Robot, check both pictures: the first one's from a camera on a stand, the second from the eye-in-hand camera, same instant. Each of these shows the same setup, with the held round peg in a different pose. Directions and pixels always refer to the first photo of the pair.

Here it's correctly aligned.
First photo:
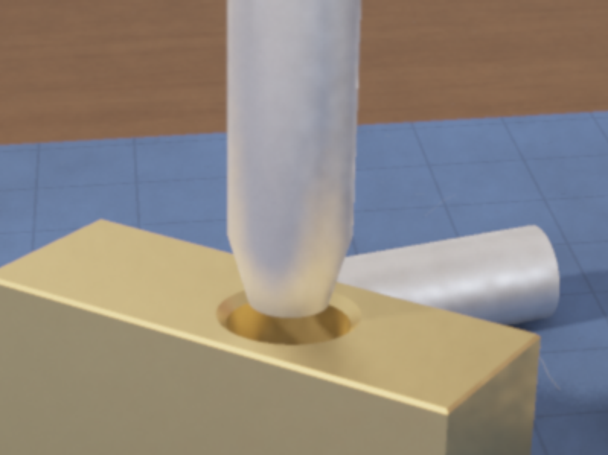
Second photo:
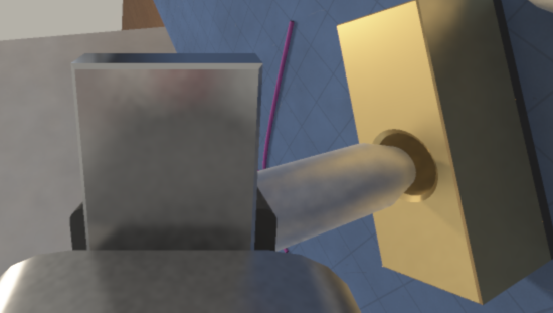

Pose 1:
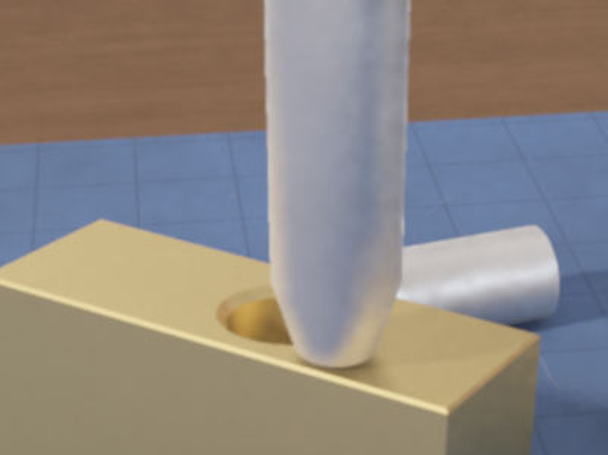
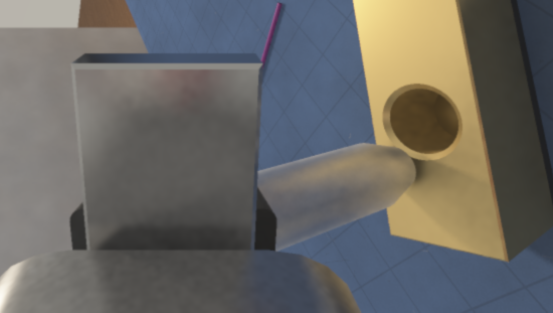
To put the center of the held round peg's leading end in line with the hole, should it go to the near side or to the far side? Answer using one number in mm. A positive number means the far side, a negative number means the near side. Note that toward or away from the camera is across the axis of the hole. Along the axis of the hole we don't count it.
+17.9

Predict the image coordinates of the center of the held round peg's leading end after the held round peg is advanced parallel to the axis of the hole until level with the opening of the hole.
(335, 353)
